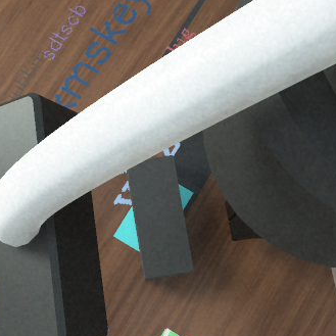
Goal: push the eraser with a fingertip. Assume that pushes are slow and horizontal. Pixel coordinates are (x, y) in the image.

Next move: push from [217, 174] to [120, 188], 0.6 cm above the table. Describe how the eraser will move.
It slides, and turns counterclockwise by about 55° (seen from above).
